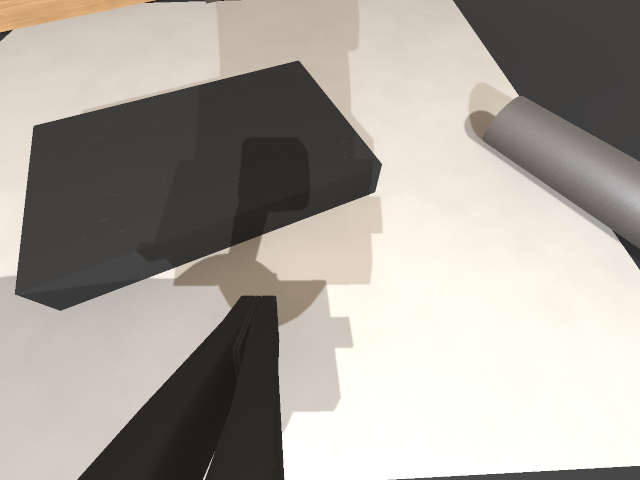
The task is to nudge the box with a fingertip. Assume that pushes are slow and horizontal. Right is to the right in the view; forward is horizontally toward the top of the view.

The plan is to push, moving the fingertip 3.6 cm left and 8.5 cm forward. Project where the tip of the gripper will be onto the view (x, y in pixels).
(214, 172)

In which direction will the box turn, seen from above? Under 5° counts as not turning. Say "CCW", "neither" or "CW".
neither

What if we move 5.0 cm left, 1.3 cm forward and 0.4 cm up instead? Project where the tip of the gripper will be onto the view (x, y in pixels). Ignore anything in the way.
(146, 287)

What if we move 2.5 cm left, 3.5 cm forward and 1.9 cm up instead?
(203, 226)

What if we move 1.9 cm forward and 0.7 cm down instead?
(267, 283)

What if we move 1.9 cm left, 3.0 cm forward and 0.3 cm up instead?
(224, 254)
